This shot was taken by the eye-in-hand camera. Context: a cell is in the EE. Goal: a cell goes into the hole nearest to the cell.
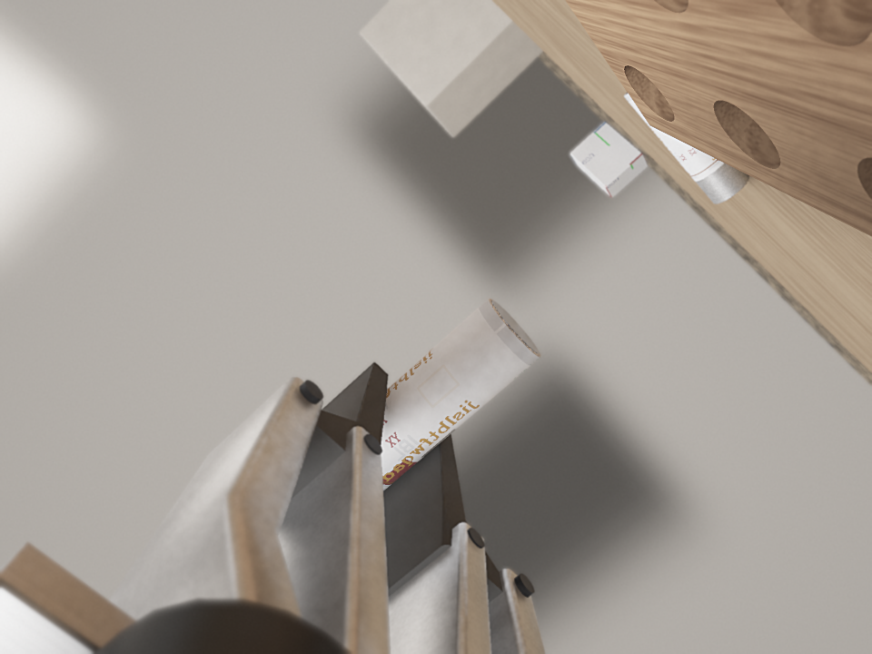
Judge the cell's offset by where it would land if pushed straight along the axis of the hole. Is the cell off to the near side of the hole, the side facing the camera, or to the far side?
far

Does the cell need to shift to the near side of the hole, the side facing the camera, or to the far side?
near

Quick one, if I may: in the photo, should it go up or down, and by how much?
Down, 1.6 mm

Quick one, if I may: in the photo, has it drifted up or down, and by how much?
Up, 1.6 mm
